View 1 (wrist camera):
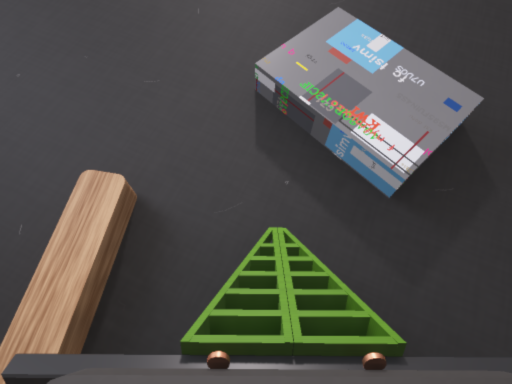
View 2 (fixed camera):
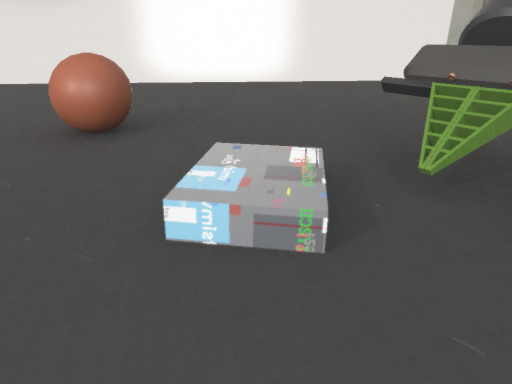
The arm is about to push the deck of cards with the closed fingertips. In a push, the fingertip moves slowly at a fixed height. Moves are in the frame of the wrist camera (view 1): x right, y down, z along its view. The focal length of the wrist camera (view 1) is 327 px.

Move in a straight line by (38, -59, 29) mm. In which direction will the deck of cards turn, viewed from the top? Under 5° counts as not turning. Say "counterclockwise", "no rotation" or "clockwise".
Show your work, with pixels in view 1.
The push goes from (277, 232) to (349, 106).
In view 1, it goes mostly up.
The center of mass is at (361, 93). Projected to the push's height, it's at (364, 86).
The push's line passes through the center of mass.
Pushing up, through the center of mass, slides it with almost no turn.
Answer: no rotation

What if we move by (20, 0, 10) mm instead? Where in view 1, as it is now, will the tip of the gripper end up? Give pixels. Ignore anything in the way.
(321, 229)

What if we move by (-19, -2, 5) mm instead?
(231, 226)
